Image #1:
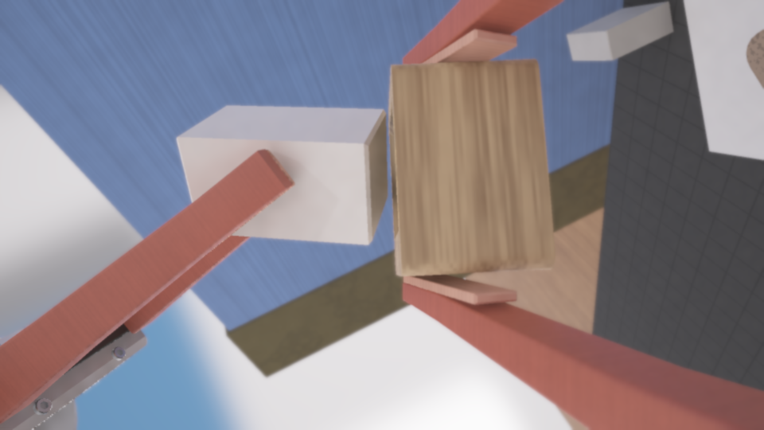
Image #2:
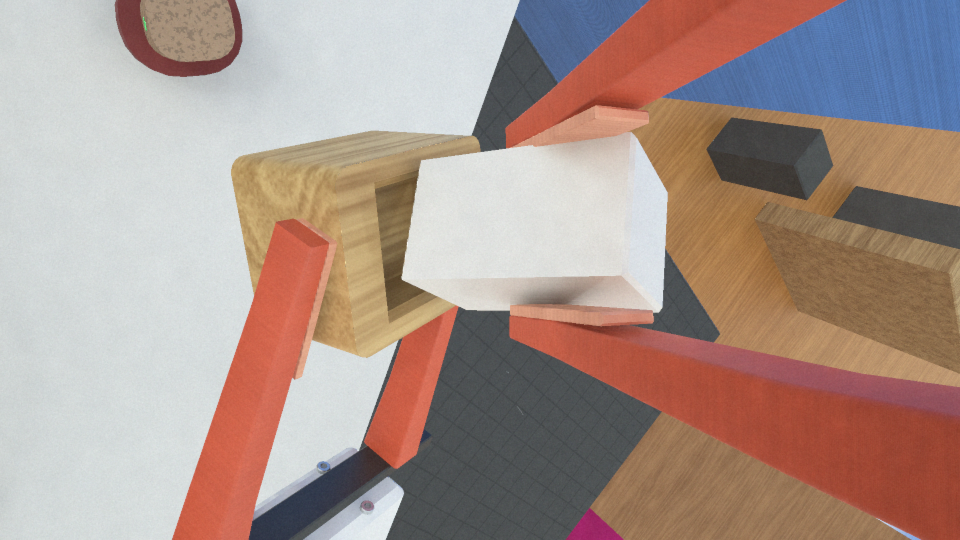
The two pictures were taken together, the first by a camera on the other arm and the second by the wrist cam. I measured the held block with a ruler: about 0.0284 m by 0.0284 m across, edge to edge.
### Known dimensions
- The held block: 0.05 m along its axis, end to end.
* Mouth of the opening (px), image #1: x=393, y=175
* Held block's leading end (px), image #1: x=379, y=174
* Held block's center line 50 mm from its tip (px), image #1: x=211, y=166
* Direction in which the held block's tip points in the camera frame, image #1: [0.99, 0.06, -0.16]
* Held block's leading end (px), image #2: x=442, y=239
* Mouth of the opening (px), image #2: x=428, y=236
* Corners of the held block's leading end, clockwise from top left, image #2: x=419, y=166, x=475, y=208, x=462, y=305, x=401, y=276
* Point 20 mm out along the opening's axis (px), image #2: x=497, y=248
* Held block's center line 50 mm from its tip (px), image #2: x=649, y=227
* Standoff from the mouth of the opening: 3.8 mm
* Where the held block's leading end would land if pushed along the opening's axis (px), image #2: x=430, y=237
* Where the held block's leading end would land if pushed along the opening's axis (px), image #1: x=393, y=173

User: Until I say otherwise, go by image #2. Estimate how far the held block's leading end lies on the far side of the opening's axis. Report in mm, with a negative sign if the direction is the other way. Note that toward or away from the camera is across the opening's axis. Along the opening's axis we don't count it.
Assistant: +0.5

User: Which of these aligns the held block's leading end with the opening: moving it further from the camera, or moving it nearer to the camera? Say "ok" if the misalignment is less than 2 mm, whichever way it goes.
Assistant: ok

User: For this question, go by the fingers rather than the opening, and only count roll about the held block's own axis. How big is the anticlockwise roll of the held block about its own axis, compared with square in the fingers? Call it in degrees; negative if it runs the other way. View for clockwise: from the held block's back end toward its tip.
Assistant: -17

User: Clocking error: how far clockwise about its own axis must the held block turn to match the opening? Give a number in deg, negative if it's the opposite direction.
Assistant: -35

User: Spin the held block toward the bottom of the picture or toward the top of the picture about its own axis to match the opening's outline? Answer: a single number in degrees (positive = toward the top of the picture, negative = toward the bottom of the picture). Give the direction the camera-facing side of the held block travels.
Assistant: -35

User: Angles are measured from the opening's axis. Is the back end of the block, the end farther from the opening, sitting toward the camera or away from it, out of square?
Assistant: Away from it

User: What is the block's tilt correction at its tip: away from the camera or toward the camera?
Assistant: The tip needs 3° away from the camera.

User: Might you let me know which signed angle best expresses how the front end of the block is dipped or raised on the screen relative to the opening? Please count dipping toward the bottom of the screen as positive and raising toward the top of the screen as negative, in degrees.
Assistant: +11°
